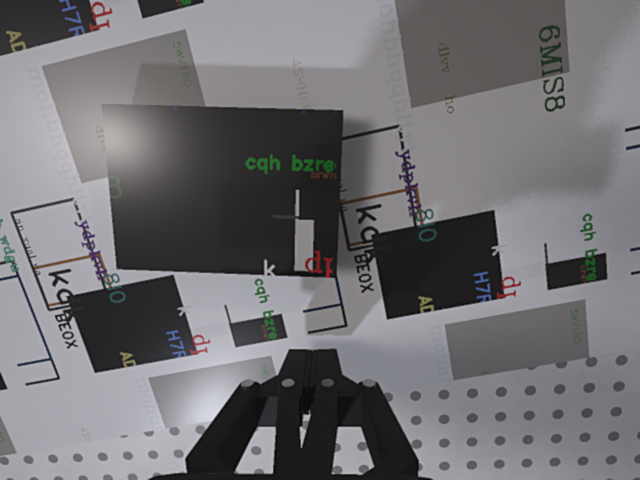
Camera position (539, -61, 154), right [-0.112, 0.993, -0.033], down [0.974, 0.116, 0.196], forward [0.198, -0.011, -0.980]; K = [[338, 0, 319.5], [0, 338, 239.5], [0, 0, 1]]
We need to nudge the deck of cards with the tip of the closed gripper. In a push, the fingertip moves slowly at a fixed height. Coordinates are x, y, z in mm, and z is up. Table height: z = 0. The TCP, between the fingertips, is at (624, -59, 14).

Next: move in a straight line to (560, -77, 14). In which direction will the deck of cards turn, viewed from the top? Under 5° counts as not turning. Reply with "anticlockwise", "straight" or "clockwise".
anticlockwise

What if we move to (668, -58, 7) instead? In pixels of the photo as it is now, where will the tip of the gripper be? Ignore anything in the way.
(305, 434)

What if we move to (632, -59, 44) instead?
(306, 425)
